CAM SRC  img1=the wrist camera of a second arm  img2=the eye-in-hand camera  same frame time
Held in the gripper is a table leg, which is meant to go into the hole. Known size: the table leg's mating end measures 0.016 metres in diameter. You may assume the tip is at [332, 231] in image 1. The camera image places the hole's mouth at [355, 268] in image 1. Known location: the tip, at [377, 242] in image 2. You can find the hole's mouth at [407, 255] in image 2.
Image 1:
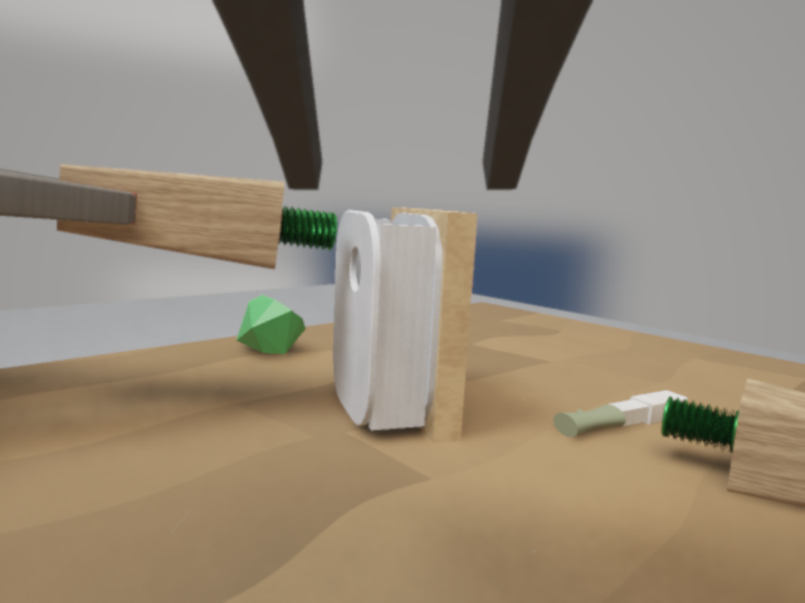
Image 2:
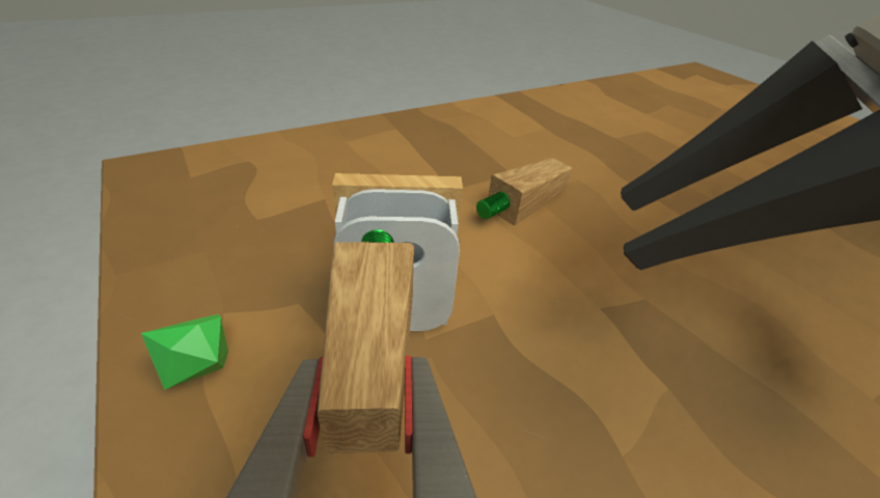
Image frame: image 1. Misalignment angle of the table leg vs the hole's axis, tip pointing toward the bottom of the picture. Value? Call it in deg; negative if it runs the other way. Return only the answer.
5

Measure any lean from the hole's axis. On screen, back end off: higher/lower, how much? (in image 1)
Higher, 5°

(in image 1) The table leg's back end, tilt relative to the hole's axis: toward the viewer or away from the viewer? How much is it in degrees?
toward, 1 degree

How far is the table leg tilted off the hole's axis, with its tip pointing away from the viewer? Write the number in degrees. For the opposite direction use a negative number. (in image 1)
1

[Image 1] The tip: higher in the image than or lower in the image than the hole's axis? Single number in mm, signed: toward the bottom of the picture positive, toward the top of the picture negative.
-14.4

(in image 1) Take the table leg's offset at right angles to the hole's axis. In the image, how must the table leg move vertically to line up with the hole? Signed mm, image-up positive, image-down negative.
-14.4 mm

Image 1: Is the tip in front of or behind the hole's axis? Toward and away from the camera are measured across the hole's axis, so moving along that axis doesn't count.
behind

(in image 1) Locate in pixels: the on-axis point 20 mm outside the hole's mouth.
[303, 268]

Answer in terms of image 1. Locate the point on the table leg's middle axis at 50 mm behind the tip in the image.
[202, 215]

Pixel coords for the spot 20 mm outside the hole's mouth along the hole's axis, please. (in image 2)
[406, 283]

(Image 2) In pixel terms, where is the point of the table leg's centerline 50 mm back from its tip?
[370, 319]

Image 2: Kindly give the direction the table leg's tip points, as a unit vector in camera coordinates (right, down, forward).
[-0.07, -0.58, 0.81]

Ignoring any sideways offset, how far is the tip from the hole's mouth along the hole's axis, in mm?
6.3 mm

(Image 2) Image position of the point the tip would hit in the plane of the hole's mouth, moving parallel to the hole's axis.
[378, 234]

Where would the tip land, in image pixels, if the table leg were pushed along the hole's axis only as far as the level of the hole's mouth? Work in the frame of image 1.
[348, 232]
